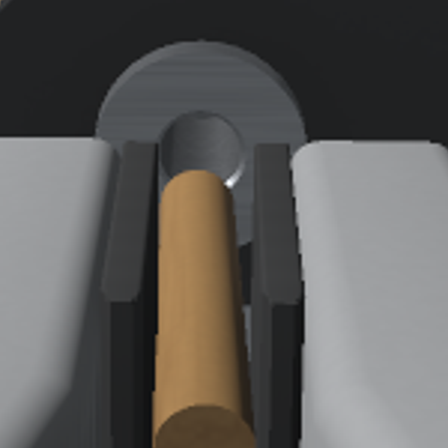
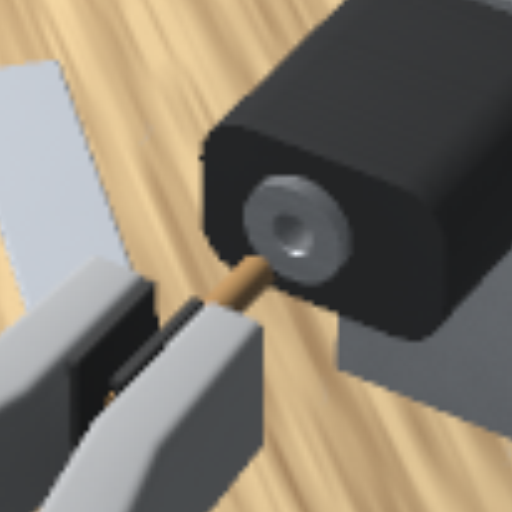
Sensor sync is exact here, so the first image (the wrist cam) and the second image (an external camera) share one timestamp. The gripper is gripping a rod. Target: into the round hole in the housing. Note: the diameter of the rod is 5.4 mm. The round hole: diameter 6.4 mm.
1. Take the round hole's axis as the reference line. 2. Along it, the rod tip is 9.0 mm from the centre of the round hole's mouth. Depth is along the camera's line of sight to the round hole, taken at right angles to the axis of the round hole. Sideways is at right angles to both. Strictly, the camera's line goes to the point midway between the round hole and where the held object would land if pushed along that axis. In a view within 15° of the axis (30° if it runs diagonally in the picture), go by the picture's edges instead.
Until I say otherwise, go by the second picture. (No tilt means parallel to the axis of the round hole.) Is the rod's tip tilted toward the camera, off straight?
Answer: No.

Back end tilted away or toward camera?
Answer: toward

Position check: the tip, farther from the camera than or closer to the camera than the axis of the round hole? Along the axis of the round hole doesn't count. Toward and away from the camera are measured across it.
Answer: Farther

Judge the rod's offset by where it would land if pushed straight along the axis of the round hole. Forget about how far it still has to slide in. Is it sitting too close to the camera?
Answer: No
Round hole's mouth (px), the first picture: (200, 154)
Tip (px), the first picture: (197, 204)
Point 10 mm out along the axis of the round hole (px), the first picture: (199, 202)
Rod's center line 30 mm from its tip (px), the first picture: (202, 384)
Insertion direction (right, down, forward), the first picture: [0.03, -0.31, 0.95]
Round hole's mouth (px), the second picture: (292, 234)
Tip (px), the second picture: (258, 271)
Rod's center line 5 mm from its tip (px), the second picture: (240, 289)
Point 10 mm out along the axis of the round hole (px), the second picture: (256, 271)
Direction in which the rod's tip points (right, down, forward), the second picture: [0.50, -0.55, 0.68]
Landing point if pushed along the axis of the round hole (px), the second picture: (291, 237)
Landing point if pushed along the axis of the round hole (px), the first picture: (198, 162)

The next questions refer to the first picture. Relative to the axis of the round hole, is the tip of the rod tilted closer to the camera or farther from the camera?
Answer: Farther
